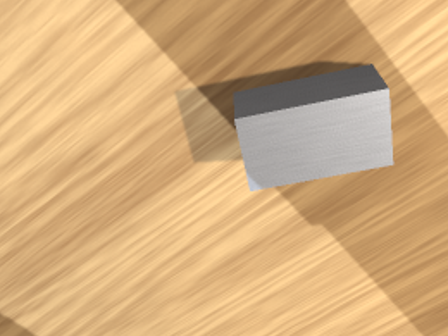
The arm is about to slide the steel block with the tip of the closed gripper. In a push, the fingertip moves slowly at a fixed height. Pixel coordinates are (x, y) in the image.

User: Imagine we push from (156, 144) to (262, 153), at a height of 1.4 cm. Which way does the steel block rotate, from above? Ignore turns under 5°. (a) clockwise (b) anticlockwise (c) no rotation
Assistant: b
